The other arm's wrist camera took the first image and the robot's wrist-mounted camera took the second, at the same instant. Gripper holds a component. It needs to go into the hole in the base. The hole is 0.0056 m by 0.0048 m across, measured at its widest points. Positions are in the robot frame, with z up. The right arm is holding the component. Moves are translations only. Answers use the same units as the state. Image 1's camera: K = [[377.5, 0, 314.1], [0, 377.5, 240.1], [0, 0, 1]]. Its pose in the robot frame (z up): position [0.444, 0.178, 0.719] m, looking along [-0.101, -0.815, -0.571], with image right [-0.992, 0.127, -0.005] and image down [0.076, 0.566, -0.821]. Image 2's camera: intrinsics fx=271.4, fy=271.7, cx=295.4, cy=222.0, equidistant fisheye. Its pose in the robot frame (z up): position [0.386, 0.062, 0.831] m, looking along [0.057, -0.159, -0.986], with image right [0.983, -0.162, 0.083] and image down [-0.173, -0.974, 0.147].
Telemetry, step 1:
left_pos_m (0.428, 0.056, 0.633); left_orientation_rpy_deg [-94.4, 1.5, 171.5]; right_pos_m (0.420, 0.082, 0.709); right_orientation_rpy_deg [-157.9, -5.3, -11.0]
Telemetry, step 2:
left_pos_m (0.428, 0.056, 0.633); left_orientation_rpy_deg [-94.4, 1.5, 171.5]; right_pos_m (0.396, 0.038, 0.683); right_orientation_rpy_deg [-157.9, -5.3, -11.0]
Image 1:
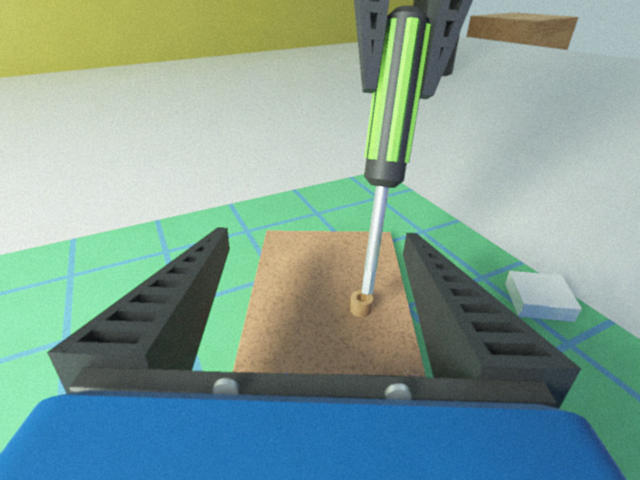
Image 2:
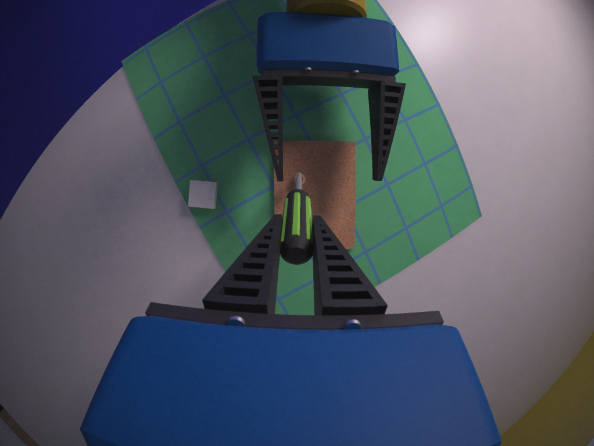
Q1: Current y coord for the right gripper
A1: 0.038
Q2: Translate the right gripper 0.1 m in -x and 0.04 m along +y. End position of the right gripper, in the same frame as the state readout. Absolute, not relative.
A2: (0.296, 0.078, 0.683)
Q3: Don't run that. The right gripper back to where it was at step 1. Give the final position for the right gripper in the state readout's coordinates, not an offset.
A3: (0.420, 0.082, 0.709)
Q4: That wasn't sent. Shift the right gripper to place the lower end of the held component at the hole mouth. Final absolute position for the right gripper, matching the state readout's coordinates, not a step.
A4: (0.397, 0.034, 0.677)
